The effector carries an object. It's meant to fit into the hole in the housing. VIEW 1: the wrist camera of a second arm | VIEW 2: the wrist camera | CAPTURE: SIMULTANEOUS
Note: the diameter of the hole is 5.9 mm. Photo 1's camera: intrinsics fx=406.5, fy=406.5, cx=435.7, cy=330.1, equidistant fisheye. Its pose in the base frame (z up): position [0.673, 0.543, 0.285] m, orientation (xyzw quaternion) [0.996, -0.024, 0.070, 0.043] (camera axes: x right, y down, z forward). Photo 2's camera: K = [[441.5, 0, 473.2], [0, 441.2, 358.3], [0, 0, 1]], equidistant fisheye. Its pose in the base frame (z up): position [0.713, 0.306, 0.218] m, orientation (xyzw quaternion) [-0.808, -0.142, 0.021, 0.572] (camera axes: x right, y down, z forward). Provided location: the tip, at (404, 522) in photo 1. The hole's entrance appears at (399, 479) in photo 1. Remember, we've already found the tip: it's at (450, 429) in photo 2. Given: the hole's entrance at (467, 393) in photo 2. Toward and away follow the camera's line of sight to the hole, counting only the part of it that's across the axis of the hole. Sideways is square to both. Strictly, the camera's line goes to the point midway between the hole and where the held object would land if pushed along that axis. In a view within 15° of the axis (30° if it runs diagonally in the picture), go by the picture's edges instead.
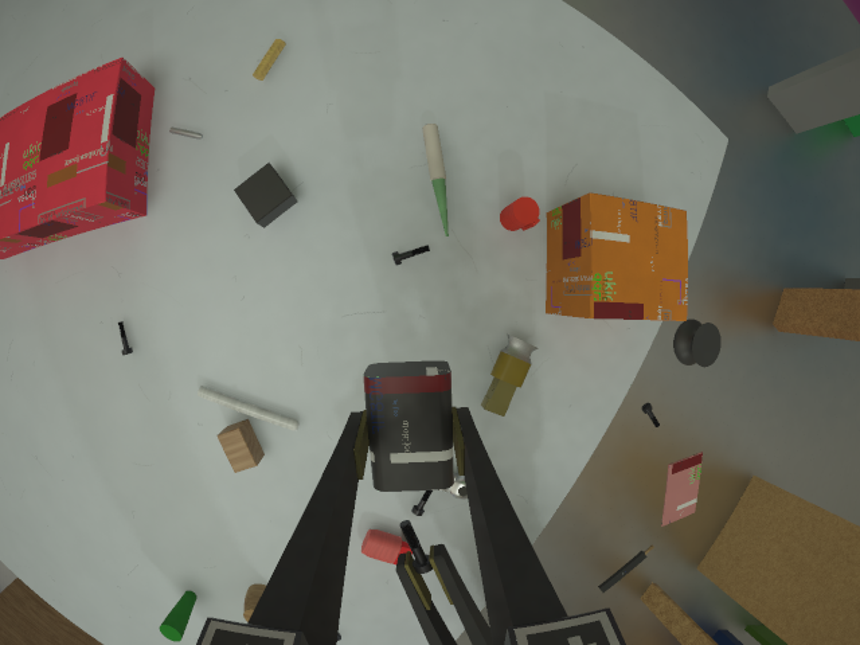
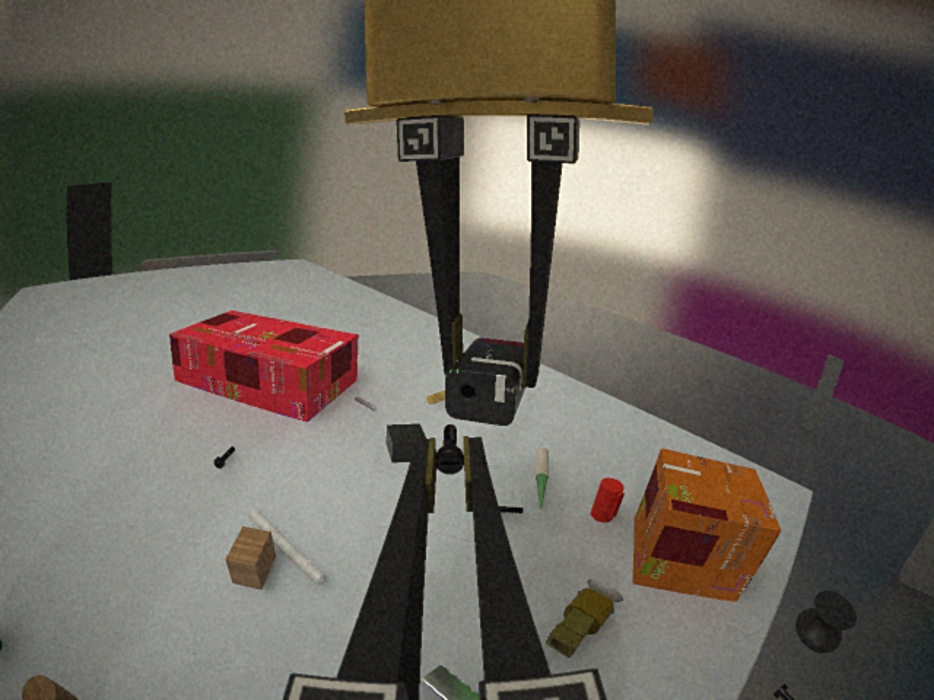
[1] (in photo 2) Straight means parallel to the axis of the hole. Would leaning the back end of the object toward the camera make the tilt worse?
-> Yes

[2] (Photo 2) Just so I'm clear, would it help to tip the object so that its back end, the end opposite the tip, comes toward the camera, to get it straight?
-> No

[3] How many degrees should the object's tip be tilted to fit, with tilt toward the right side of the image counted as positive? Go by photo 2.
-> 13°

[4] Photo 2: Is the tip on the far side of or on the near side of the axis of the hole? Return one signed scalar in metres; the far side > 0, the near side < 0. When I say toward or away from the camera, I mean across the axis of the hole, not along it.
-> 0.0038

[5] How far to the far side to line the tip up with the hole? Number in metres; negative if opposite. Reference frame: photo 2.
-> -0.0038

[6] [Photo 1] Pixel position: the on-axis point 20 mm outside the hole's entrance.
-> (403, 520)

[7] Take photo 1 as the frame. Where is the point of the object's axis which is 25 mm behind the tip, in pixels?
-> (424, 566)

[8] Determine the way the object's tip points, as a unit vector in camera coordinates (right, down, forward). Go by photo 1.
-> [-0.33, -0.94, -0.05]

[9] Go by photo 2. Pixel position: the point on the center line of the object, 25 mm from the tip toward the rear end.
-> (449, 462)

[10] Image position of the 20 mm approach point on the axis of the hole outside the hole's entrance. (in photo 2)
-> (452, 414)

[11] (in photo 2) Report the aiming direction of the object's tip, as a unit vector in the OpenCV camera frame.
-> [-0.04, -0.28, 0.96]

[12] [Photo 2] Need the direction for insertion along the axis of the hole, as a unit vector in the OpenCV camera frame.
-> [0.26, -0.35, 0.90]

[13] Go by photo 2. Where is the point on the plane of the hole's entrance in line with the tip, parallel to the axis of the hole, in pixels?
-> (467, 402)

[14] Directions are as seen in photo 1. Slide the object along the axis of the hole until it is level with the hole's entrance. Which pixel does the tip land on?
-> (400, 474)
